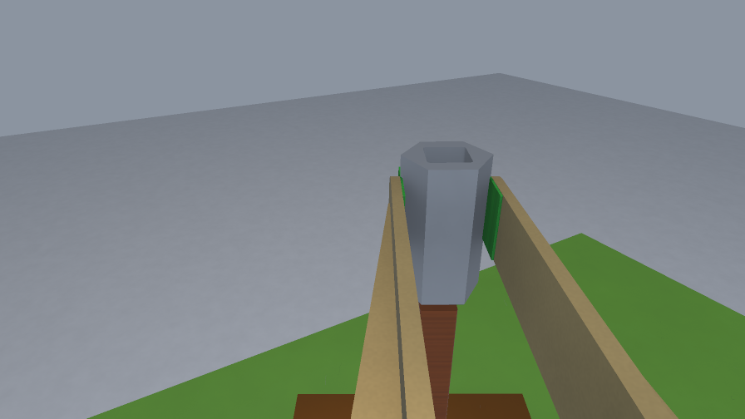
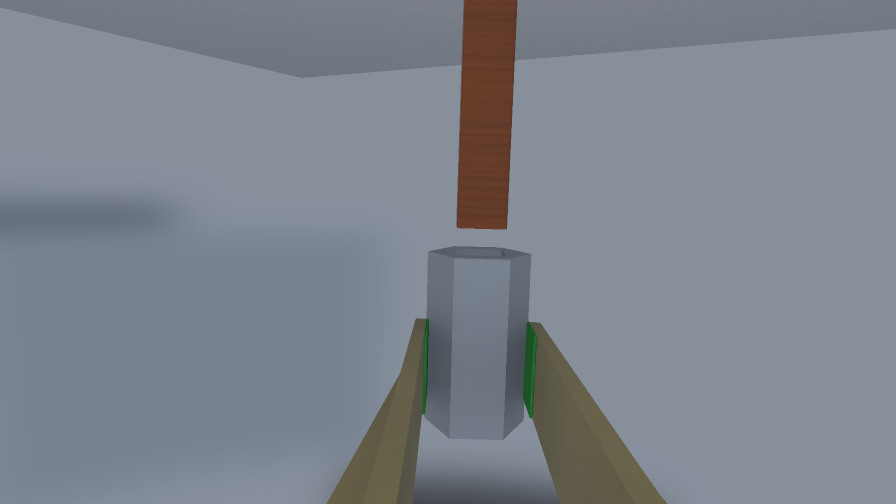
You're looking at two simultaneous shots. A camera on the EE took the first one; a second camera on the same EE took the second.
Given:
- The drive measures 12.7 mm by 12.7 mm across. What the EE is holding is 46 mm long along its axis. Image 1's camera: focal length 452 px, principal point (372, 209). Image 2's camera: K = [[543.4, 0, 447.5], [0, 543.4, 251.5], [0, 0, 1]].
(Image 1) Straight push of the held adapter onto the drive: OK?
Yes. It's lined up and straight, so slide it straight on.
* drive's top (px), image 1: (436, 299)
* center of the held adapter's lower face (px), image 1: (437, 282)
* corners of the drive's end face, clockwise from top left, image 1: (416, 287), (452, 287), (458, 310), (420, 311)
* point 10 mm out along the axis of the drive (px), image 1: (438, 275)
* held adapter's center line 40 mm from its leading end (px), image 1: (445, 174)
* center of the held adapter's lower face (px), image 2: (479, 252)
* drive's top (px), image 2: (480, 226)
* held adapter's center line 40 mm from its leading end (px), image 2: (474, 396)
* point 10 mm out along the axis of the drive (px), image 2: (479, 264)
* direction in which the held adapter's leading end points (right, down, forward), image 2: [0.03, -0.99, -0.14]
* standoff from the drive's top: 6.8 mm
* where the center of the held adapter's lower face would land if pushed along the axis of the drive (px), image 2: (480, 226)
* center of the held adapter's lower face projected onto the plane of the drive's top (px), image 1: (436, 298)
